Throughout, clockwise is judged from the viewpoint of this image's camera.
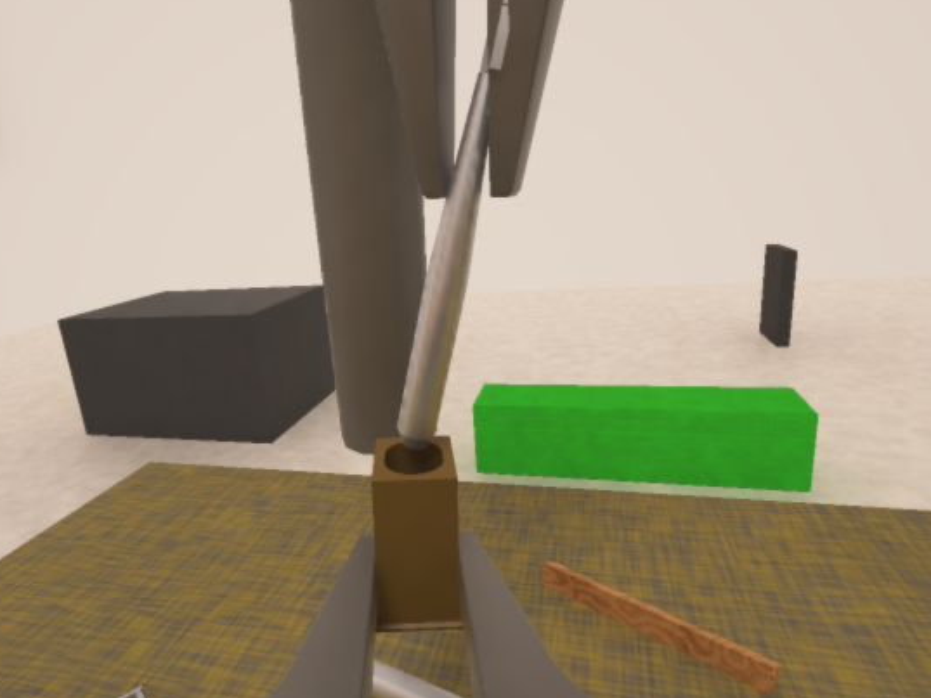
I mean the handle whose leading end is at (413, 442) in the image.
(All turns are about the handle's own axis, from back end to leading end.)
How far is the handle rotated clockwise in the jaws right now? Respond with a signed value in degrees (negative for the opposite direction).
-23
